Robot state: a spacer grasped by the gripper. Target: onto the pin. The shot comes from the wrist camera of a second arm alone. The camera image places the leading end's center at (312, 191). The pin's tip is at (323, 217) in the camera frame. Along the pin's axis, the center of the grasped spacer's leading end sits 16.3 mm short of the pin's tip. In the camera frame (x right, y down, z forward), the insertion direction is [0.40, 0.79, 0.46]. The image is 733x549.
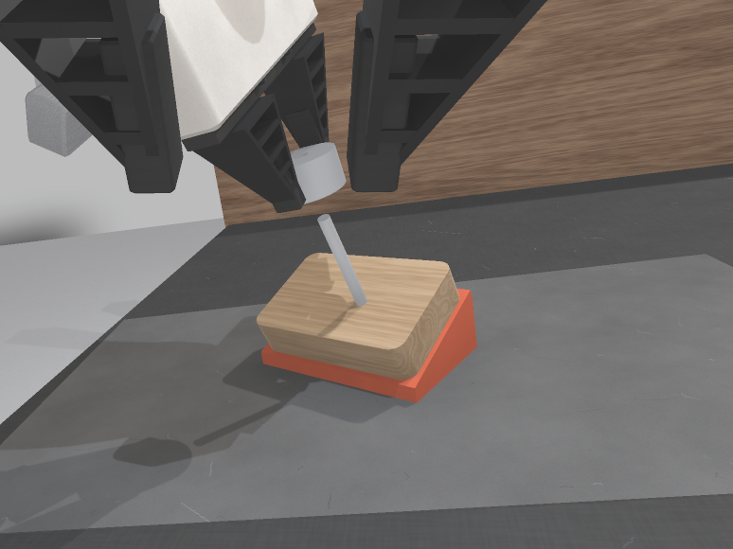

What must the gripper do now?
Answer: Tilt the spacer's rear end 6 deg left and 9 deg towards the camera, pivoting on its leading end. Shift the spacer 0.6 mm towards the camera. Then push it straight on.
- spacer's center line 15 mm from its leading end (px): (303, 164)
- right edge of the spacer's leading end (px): (345, 179)
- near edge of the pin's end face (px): (324, 220)
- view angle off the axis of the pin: 62 deg
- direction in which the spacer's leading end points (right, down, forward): [0.32, 0.89, 0.32]
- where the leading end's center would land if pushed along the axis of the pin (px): (323, 217)
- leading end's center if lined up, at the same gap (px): (311, 192)
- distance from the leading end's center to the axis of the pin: 0.6 mm
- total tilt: 11 deg
